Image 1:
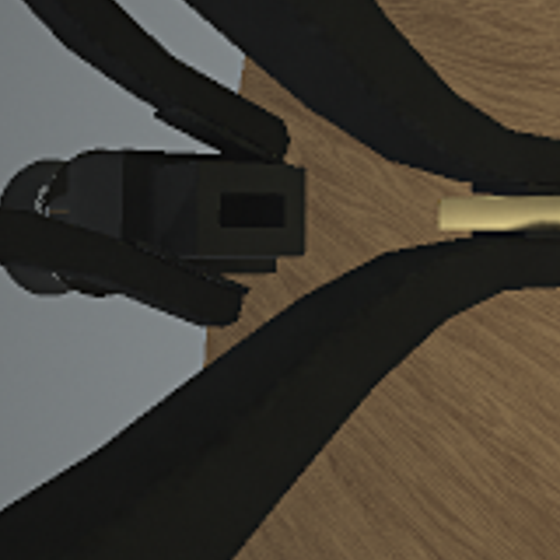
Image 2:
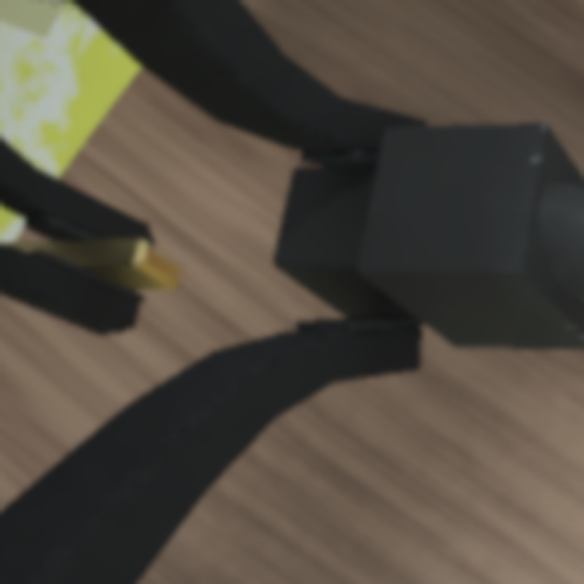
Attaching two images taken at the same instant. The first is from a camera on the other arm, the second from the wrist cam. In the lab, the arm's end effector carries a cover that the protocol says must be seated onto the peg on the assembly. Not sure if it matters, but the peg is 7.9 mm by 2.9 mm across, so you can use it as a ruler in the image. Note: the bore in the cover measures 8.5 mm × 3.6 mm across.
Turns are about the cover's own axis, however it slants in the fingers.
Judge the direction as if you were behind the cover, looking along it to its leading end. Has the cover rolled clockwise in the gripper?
Yes
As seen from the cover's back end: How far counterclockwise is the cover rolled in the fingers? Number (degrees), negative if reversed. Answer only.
-20
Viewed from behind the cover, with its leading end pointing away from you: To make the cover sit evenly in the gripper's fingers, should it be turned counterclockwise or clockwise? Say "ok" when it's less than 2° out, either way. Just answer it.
Counterclockwise
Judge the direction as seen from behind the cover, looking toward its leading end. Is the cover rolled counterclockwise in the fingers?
No
